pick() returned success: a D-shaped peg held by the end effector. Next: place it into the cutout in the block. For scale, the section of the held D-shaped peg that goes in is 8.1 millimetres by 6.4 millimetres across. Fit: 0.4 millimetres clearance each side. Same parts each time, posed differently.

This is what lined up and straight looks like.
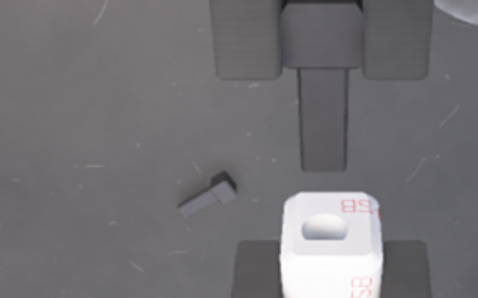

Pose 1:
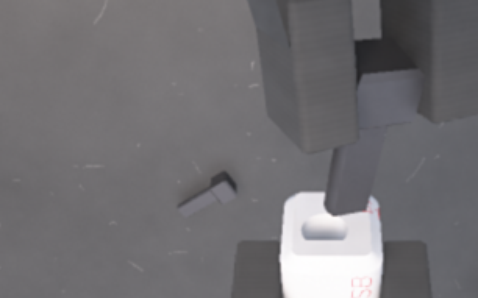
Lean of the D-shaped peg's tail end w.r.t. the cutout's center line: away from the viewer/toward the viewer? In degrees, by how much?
Toward, 1°
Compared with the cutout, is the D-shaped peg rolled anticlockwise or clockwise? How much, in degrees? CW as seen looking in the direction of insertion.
Anticlockwise, 23°
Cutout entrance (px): (324, 230)
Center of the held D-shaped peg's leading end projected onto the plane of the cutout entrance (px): (344, 229)
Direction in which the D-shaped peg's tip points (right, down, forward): [-0.14, 0.72, 0.67]

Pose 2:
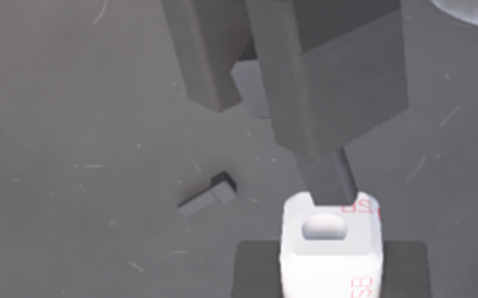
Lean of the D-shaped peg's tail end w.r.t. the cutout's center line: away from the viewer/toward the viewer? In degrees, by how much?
Toward, 1°
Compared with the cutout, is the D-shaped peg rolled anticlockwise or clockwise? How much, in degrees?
Clockwise, 17°
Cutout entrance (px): (324, 230)
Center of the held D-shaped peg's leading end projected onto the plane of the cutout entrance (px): (335, 243)
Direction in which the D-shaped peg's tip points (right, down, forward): [0.27, 0.70, 0.66]

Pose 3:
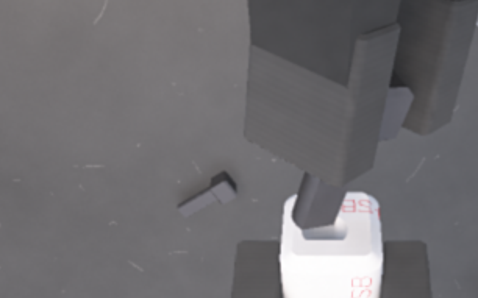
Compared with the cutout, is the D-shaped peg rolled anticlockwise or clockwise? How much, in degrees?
Anticlockwise, 27°
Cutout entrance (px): (324, 230)
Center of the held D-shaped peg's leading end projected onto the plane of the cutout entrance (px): (313, 242)
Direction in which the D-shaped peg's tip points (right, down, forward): [-0.28, 0.72, 0.64]

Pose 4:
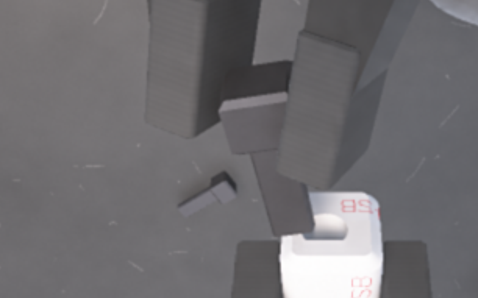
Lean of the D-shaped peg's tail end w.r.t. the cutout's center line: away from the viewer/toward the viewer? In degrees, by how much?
0°
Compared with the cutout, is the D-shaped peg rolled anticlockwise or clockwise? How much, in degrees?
Anticlockwise, 3°
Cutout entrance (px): (324, 230)
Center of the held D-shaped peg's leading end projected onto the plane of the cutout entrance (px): (294, 237)
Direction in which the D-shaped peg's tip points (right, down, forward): [0.15, 0.73, 0.67]
